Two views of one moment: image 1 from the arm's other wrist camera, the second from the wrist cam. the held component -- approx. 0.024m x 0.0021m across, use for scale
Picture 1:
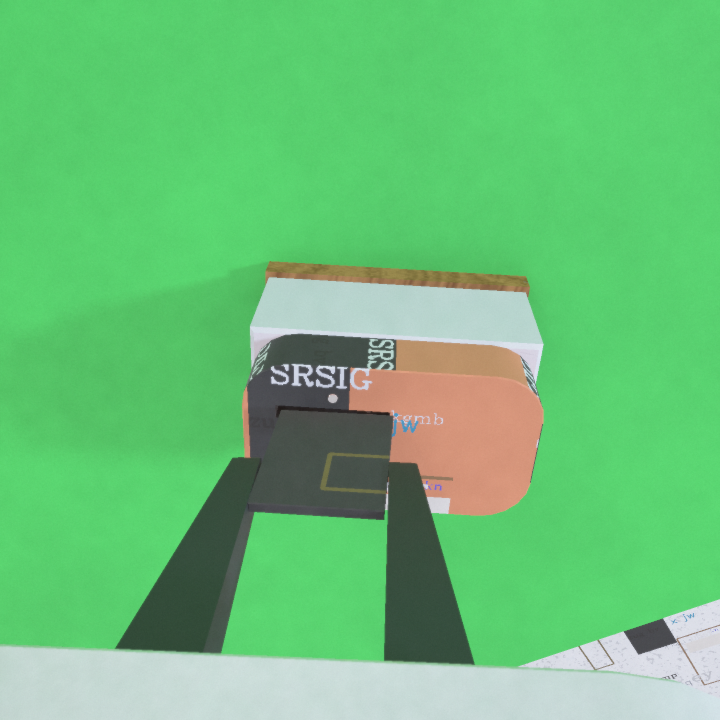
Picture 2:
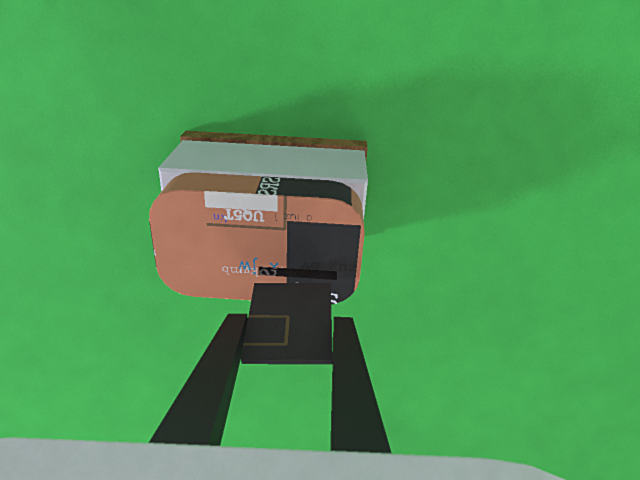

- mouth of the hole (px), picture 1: [332, 414]
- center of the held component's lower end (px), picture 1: [337, 416]
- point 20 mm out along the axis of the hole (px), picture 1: [323, 473]
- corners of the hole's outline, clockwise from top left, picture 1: [274, 405], [390, 412], [389, 424], [275, 417]
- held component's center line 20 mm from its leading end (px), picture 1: [324, 471]
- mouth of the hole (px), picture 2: [297, 273]
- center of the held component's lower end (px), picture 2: [292, 285]
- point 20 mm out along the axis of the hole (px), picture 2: [292, 312]
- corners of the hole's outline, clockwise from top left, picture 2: [258, 266], [337, 271], [336, 280], [258, 275]
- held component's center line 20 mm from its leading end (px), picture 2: [289, 329]
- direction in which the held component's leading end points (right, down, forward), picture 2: [0.01, -0.56, 0.83]
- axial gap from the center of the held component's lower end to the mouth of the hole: 4 mm
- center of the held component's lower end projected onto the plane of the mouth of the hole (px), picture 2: [293, 278]
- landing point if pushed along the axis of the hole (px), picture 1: [338, 406]
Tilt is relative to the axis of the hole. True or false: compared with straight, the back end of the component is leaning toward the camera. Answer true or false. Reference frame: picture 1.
true
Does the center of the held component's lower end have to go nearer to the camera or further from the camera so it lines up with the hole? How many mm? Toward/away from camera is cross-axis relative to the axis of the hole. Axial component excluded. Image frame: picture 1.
further, 2 mm
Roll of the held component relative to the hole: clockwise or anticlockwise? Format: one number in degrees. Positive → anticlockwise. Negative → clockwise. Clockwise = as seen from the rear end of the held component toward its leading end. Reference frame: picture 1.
2
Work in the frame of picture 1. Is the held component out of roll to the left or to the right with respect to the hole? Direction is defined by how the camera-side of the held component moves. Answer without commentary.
left
